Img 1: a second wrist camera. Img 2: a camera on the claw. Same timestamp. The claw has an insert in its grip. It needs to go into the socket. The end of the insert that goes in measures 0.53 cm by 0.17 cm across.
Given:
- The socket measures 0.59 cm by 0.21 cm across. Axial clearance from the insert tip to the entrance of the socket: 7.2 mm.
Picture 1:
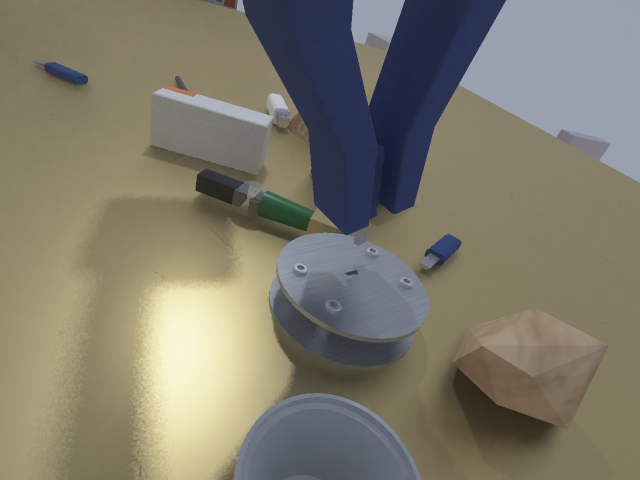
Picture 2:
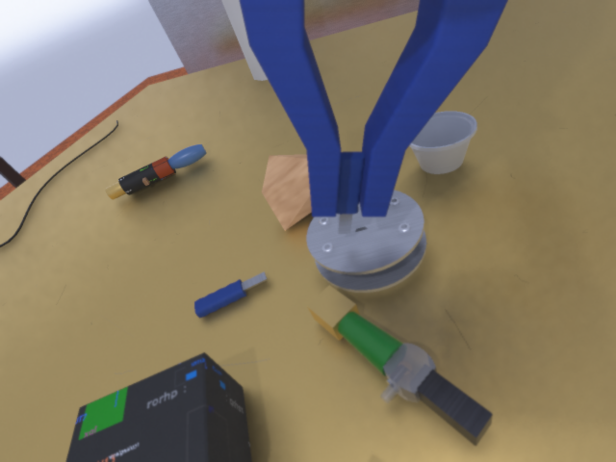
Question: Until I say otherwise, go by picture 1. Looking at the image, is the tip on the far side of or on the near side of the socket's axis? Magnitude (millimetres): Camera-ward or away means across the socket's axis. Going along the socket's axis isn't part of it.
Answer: 9.8 mm to the far side
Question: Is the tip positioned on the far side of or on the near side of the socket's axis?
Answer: far side
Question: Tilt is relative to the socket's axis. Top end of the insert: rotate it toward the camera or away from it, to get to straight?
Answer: Away
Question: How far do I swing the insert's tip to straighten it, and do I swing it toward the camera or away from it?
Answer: 14°, toward the camera
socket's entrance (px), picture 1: (352, 273)
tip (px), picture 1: (360, 242)
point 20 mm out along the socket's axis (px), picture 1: (371, 226)
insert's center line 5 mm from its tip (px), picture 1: (362, 232)
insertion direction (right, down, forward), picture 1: [-0.26, 0.81, 0.53]
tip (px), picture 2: (344, 232)
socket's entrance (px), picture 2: (361, 229)
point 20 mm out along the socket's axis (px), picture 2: (351, 195)
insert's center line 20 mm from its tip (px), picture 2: (347, 195)
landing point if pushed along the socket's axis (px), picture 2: (347, 243)
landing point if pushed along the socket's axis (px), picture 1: (354, 258)
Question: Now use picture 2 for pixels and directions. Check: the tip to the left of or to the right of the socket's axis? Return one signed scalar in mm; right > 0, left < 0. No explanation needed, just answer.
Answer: -7.6
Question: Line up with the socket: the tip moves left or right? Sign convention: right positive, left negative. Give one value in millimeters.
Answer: 7.6
